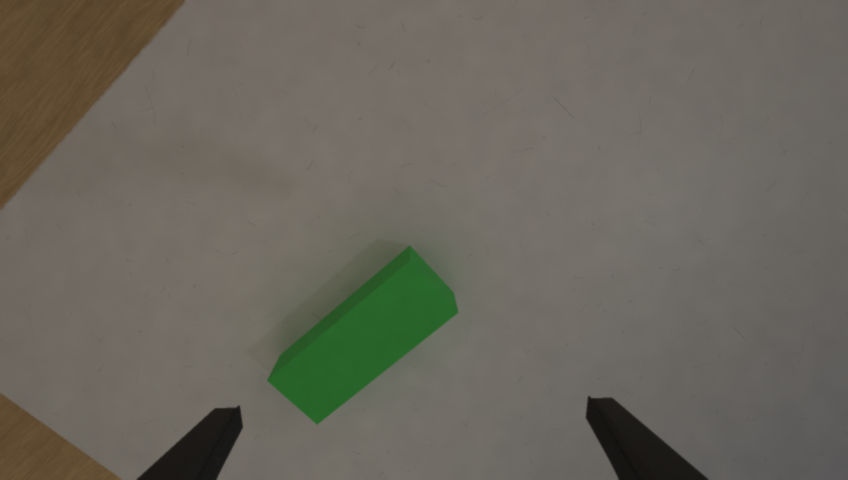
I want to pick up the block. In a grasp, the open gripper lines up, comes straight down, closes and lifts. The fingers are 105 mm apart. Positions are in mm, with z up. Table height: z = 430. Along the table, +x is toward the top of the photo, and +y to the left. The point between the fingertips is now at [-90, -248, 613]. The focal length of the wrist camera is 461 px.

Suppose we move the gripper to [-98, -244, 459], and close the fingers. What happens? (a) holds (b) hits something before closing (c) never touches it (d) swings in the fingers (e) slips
e

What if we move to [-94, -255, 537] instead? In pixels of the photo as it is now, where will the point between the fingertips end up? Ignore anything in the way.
[428, 313]

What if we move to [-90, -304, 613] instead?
[597, 408]

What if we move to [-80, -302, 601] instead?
[581, 357]

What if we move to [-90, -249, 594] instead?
[418, 374]
